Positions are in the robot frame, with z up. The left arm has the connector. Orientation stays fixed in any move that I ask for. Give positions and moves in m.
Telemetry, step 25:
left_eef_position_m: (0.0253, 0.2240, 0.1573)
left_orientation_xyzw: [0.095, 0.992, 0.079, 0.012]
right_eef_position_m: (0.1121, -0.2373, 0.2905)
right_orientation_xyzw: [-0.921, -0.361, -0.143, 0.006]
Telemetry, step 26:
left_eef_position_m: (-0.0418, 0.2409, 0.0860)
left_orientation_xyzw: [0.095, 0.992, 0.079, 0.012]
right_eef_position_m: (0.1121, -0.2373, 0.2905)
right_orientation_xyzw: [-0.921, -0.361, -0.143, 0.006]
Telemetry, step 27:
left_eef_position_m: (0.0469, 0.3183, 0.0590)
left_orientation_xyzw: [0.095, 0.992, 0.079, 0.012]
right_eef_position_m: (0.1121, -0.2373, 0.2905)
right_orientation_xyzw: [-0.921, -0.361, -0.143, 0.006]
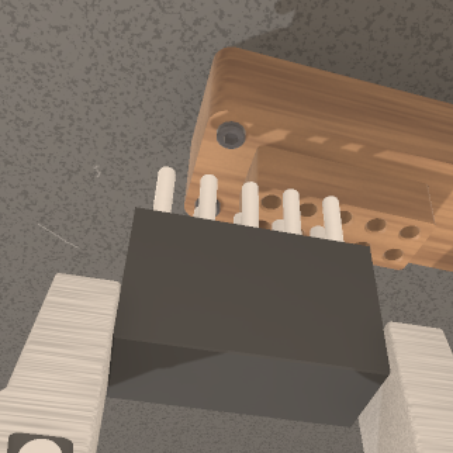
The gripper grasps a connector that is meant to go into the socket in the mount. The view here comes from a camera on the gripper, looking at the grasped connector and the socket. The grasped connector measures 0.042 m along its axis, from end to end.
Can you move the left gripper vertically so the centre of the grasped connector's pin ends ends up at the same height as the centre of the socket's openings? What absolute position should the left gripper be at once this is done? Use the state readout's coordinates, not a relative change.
(0.0469, 0.3183, 0.0520)
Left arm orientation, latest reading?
[0.095, 0.992, 0.079, 0.012]
